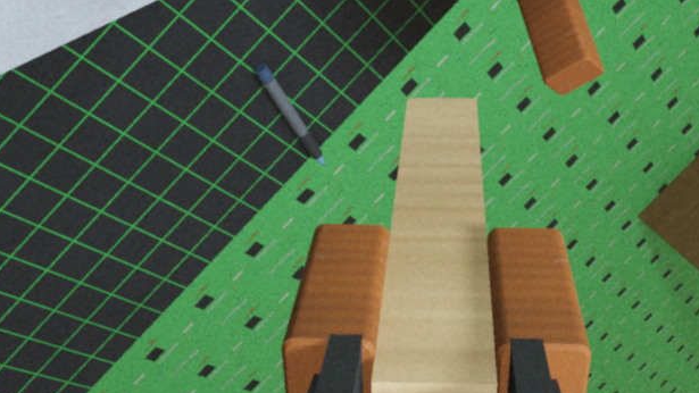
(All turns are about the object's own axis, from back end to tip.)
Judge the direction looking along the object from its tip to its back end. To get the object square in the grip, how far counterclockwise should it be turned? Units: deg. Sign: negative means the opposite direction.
1

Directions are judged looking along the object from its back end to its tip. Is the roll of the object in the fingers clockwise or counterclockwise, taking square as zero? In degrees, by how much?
1 deg counterclockwise
